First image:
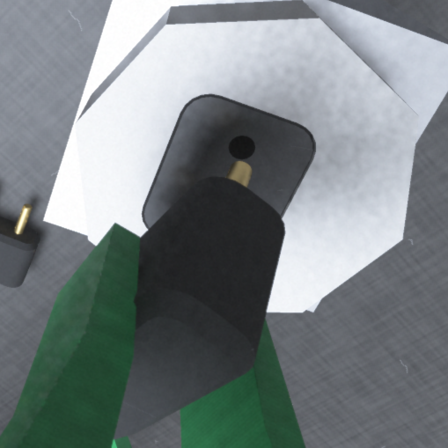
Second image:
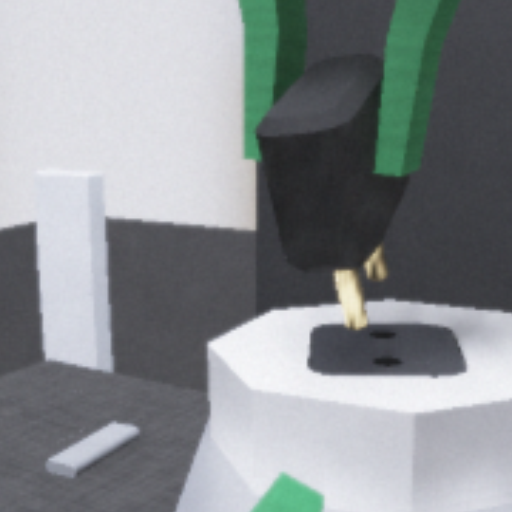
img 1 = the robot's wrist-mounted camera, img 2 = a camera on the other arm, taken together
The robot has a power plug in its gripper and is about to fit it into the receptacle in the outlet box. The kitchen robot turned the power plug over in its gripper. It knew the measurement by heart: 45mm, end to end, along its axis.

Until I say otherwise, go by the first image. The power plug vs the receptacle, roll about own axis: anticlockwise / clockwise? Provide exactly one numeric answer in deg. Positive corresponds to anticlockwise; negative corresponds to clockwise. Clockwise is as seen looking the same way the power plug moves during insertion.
-15.6
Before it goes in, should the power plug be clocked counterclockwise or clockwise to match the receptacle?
counterclockwise
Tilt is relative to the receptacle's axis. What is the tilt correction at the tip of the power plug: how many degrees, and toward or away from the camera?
8.3° away from the camera
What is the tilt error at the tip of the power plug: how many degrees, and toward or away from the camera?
8.3° toward the camera
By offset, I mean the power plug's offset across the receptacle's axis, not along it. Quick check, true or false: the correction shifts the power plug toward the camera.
False
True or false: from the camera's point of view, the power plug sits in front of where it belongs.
True
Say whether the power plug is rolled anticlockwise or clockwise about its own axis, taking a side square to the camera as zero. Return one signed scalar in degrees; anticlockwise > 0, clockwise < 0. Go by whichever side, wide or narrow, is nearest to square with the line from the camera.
-18.4
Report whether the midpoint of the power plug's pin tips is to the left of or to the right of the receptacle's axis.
Left
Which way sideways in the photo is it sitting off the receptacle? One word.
left
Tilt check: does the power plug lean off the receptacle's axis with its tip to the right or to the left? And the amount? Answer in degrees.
Right, 16.5°
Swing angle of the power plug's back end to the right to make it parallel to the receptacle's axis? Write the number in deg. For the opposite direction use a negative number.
16.5
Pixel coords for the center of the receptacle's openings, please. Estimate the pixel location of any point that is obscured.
(225, 183)
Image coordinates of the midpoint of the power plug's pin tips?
(213, 194)
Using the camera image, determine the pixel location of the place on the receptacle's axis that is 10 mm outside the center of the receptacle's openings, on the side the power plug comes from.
(227, 207)
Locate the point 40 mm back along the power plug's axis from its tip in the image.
(144, 356)
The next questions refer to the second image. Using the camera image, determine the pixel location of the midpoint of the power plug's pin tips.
(368, 300)
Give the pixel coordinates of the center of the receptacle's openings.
(385, 347)
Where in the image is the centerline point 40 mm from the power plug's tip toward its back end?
(329, 109)
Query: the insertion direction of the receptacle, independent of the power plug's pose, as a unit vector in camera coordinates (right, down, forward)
[-0.02, 0.96, 0.27]
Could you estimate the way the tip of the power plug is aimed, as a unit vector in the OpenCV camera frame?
[0.18, 0.85, 0.50]
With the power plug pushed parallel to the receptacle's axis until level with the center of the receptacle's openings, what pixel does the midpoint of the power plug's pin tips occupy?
(367, 345)
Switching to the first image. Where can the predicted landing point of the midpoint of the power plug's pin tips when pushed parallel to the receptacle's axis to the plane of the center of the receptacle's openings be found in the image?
(212, 173)
